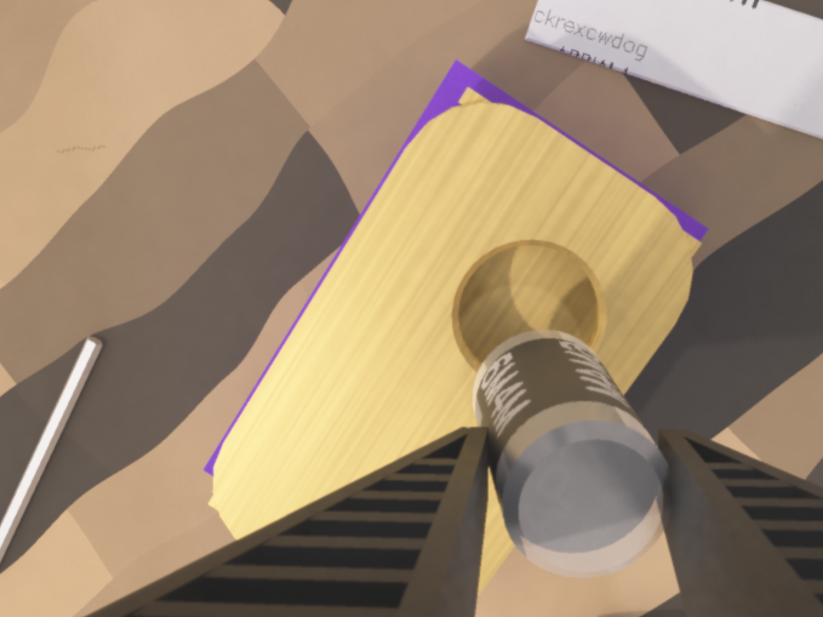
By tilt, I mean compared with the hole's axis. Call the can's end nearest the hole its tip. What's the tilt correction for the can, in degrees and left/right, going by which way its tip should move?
5° right
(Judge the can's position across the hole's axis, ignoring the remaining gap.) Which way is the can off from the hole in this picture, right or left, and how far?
Right, 1.8 mm
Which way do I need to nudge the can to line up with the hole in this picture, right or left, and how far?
Left, 1.8 mm
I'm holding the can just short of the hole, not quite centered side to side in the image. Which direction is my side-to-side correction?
Leftward.
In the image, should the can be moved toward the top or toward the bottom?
Top
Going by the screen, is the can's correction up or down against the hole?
The correction is up on the screen.
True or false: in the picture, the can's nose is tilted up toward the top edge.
True
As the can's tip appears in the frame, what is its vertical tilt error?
Tip tilted up
